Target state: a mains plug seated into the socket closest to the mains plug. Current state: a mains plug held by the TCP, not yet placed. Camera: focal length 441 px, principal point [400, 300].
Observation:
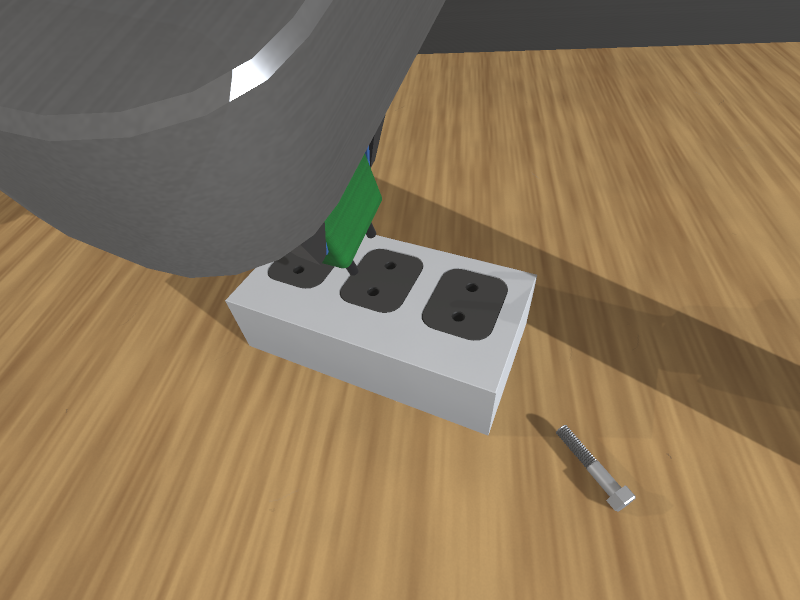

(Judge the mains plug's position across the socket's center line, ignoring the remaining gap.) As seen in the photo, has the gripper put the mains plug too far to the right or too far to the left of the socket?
It has put it too far to the left.
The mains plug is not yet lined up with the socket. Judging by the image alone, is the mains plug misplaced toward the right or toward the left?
Toward the left
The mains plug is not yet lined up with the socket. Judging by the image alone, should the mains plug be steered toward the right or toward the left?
Toward the right
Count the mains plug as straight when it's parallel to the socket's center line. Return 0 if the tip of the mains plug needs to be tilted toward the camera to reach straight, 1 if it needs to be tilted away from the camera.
0
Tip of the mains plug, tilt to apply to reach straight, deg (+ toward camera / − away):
14°
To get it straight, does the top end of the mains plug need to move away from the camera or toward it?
Away
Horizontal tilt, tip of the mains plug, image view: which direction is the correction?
Left
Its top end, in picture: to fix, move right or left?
right
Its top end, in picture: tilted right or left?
left
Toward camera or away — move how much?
9.1 mm away from the camera.
